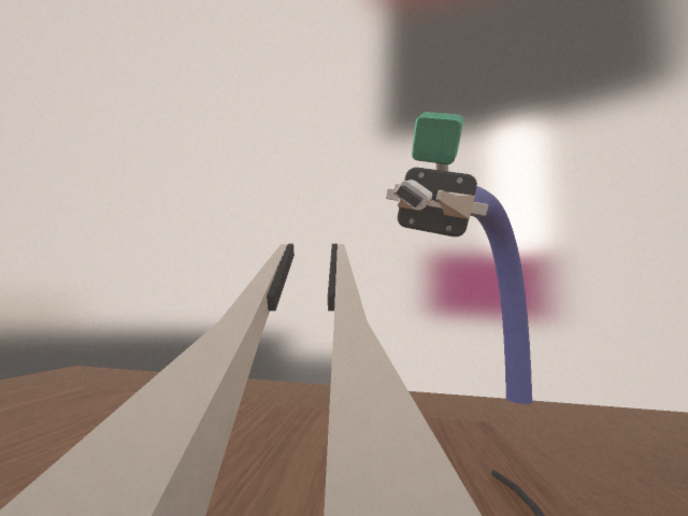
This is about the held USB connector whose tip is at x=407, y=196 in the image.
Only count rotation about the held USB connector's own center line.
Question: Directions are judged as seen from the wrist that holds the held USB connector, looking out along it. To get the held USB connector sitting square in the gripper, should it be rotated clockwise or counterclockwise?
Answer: clockwise
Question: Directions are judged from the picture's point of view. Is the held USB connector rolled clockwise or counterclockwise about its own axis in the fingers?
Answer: clockwise
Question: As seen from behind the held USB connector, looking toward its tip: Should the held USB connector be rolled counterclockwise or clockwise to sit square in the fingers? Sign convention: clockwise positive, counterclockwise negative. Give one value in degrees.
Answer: 26
